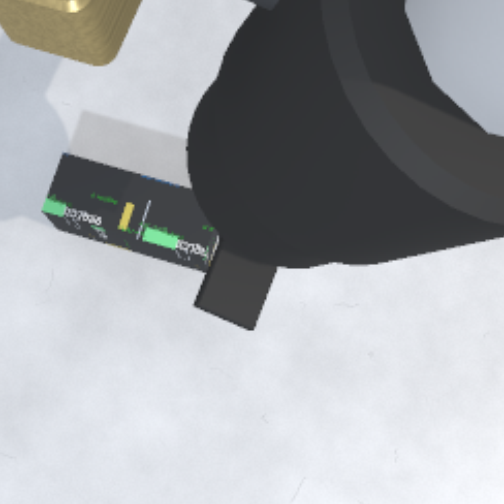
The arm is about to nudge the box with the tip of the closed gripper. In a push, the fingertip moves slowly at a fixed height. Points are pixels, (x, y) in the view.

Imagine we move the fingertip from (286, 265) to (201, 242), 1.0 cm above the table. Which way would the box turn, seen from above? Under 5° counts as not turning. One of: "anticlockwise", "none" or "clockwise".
none
